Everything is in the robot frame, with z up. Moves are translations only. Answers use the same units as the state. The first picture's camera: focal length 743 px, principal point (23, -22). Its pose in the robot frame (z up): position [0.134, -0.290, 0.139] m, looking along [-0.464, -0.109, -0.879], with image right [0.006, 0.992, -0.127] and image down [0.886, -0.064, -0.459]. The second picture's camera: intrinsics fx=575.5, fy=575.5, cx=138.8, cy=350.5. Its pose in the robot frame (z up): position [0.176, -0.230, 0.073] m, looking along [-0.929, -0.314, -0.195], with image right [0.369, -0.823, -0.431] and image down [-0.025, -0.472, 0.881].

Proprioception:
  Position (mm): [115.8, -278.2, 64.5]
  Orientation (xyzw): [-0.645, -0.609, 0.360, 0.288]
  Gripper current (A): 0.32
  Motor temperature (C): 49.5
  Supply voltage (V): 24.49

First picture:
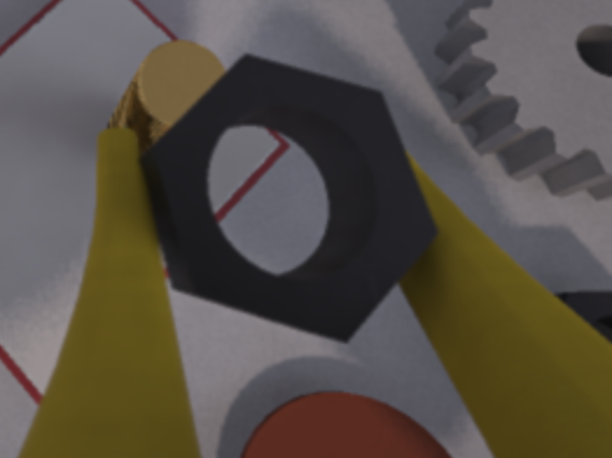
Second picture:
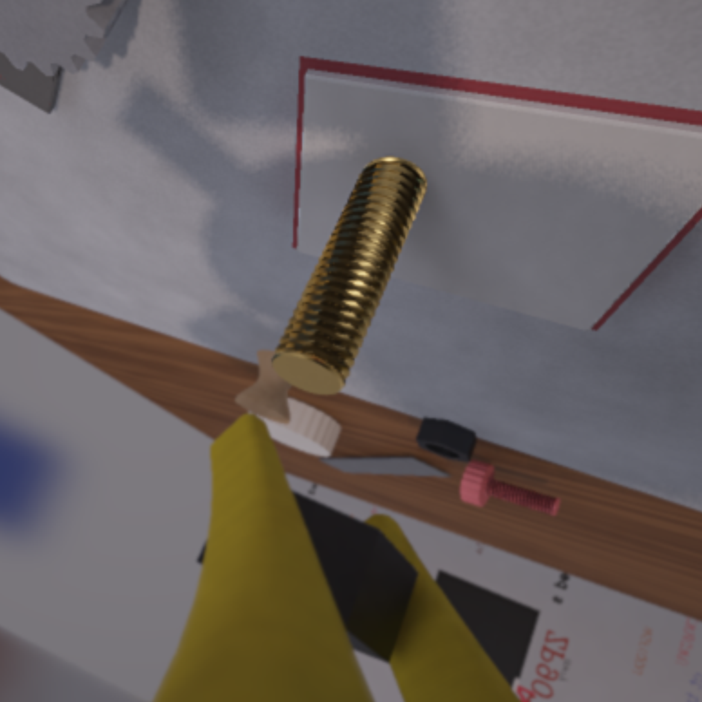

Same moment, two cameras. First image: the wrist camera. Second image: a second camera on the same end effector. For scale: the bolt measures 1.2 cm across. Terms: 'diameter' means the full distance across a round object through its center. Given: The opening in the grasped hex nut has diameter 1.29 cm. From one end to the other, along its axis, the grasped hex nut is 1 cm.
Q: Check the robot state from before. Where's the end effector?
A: [115.8, -278.2, 64.5]
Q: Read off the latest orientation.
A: [-0.645, -0.609, 0.360, 0.288]
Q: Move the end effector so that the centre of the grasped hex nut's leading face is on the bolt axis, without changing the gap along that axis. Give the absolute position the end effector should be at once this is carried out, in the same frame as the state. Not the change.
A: [100.2, -278.7, 66.5]
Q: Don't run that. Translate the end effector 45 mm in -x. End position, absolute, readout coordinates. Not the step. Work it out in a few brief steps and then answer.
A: Now at [115.8, -278.2, 64.5]
Move by [-45.0, 0.0, 0.0]
x: 115.8 - 45.0 = 70.8
y: -278.2 + 0.0 = -278.2
z: 64.5 + 0.0 = 64.5
Answer: [70.8, -278.2, 64.5]
